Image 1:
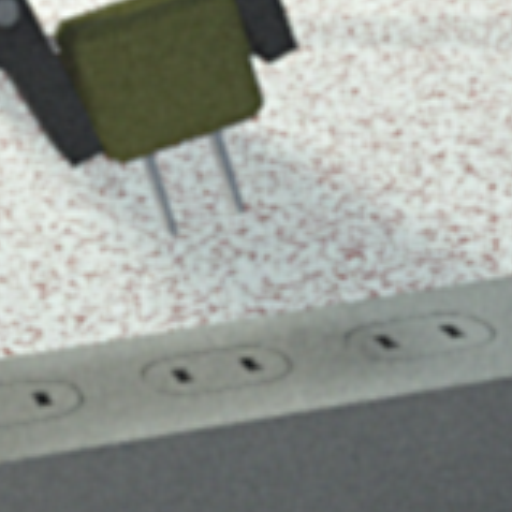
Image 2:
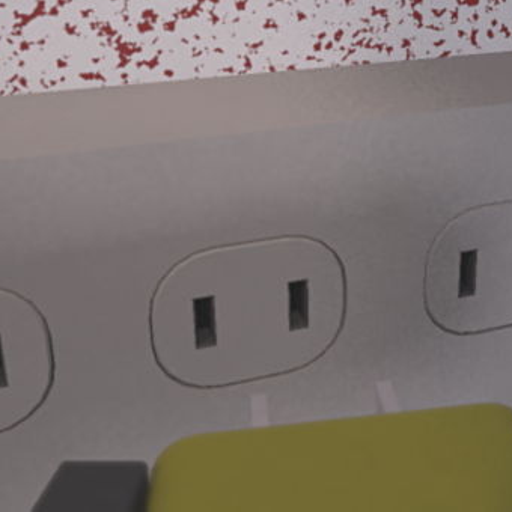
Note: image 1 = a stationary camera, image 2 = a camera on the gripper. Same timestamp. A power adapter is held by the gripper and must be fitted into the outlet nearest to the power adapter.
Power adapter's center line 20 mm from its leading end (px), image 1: [172, 117]
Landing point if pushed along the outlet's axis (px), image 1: [217, 362]

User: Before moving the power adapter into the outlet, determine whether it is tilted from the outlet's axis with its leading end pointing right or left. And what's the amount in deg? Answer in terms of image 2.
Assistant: 9° right

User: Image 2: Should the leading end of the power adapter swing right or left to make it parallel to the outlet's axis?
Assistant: Left

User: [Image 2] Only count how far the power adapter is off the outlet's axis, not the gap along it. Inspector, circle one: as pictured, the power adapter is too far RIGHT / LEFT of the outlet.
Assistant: Right

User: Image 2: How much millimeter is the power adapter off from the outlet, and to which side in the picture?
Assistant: 2.4 mm to the right

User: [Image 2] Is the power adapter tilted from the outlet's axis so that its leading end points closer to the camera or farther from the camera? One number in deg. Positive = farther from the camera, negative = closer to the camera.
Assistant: 8
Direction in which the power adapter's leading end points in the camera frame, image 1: [0.30, 0.94, 0.17]
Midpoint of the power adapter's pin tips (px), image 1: [205, 222]
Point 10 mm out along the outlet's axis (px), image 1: [211, 317]
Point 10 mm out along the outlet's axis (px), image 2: [271, 355]
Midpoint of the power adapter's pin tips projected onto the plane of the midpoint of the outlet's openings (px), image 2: [261, 287]
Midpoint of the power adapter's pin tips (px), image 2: [321, 412]

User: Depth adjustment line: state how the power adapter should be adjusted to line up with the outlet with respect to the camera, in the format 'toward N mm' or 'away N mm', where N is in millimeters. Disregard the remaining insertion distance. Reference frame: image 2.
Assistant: away 3.0 mm
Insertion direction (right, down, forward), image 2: [-0.34, -0.29, 0.89]
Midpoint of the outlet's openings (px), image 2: [252, 313]
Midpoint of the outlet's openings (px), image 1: [216, 369]
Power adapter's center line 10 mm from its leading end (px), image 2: [334, 476]

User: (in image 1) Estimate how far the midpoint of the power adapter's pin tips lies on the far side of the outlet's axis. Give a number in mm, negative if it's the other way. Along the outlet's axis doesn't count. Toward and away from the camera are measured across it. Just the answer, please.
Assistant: 3.9

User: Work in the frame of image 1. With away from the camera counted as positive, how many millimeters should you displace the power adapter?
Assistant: -3.9 mm

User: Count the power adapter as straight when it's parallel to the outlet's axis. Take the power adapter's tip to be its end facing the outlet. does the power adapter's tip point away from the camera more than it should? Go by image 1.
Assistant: no

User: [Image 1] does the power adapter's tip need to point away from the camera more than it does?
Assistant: yes
